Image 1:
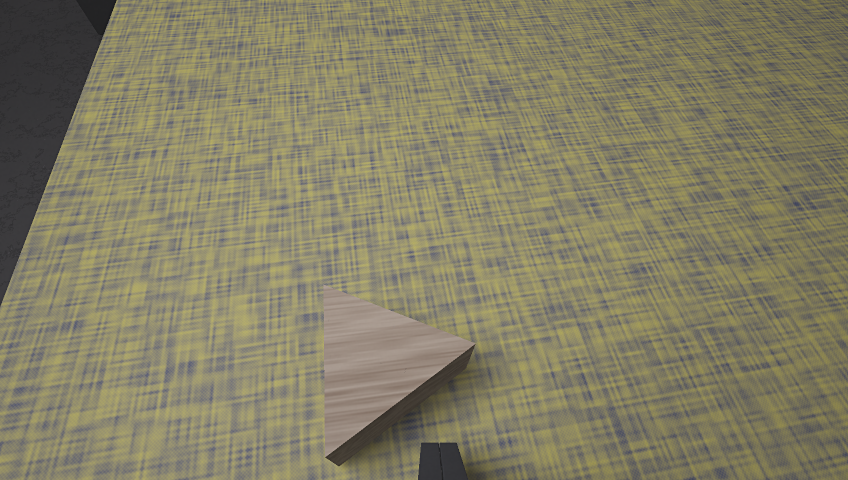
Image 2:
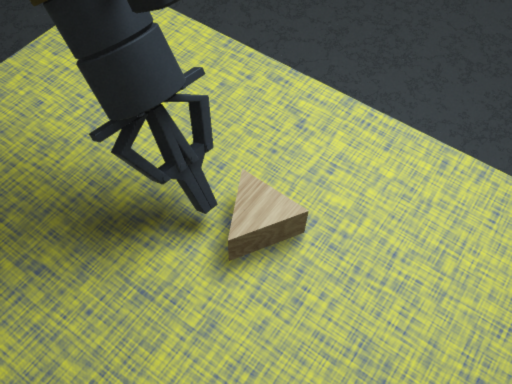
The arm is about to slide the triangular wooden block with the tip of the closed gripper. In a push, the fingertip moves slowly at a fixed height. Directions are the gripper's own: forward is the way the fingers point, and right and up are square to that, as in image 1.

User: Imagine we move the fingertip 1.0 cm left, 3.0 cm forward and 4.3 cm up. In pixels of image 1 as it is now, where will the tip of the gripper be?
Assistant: (413, 321)

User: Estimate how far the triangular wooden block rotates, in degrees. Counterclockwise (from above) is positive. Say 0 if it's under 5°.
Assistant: 50

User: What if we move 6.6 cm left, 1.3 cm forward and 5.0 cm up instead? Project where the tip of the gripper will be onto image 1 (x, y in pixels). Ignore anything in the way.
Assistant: (263, 311)
